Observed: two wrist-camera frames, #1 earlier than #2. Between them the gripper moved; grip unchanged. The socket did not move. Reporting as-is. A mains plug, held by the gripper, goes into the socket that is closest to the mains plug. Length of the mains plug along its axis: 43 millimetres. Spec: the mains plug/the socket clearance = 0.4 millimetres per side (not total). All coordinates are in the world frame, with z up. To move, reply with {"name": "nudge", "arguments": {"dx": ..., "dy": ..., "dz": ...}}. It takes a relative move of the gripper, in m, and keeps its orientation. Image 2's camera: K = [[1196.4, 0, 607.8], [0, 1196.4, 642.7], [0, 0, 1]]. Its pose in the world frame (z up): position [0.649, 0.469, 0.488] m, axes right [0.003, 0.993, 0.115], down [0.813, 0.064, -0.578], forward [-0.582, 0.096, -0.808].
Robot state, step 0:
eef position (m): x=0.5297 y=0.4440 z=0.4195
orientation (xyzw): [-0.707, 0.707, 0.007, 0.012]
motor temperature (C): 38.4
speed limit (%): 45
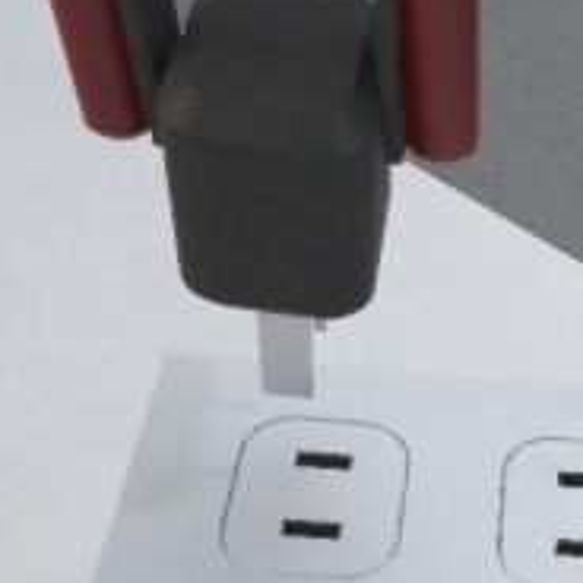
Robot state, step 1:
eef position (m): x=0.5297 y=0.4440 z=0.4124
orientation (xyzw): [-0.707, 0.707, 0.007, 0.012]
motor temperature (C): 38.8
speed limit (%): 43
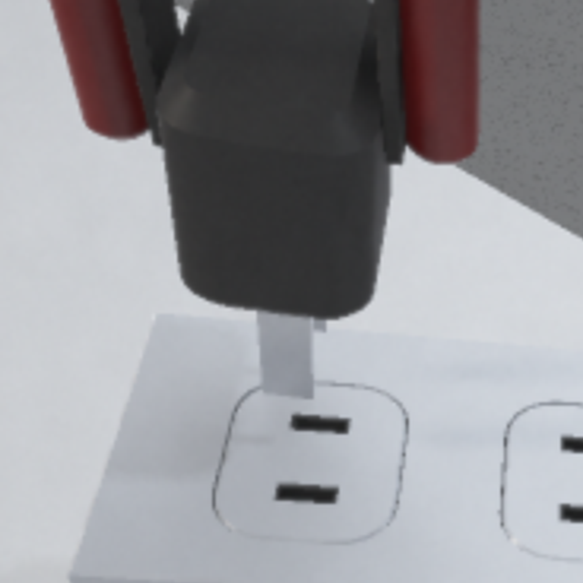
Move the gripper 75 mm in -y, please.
{"name": "nudge", "arguments": {"dx": 0.0000, "dy": -0.0750, "dz": 0.0000}}
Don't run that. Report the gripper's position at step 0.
x=0.5297 y=0.4440 z=0.4195
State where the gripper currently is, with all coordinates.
x=0.5297 y=0.4440 z=0.4124
